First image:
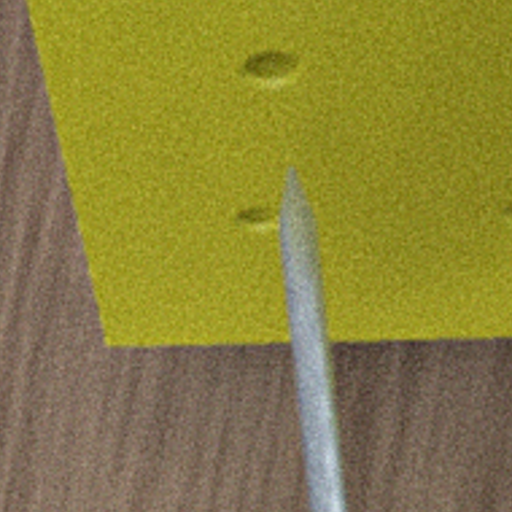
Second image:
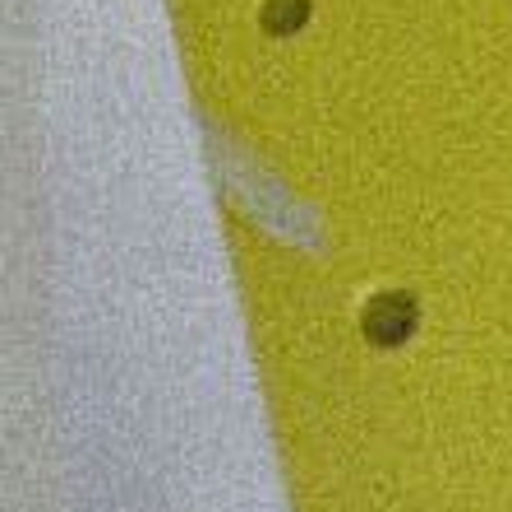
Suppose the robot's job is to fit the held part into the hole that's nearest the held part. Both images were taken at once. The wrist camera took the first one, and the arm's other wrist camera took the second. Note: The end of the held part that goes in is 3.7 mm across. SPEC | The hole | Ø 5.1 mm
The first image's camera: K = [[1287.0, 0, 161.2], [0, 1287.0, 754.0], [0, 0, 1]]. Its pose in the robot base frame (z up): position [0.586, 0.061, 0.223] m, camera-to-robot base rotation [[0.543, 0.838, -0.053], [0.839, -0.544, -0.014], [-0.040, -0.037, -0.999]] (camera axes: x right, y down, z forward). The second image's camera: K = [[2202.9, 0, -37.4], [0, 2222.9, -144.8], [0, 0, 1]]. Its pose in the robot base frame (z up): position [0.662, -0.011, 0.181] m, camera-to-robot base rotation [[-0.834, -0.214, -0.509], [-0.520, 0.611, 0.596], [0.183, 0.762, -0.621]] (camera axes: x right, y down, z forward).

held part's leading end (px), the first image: (291, 168)
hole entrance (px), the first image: (271, 70)
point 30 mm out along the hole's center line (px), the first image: (275, 378)
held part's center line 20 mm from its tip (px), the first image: (312, 366)
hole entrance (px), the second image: (385, 313)
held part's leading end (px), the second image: (322, 249)
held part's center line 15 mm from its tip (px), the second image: (247, 183)
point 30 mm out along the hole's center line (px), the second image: (270, 169)
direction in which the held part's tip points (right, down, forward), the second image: [0.51, 0.47, 0.72]
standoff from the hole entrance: 0.008 m
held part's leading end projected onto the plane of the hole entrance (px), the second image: (350, 283)
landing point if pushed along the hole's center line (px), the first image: (290, 91)
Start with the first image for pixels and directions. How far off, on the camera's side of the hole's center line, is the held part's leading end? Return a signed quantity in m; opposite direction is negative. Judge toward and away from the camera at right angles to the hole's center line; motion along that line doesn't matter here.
-0.004
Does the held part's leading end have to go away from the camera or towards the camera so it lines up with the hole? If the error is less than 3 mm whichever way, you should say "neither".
towards
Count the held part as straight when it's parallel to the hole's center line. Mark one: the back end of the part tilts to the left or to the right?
right
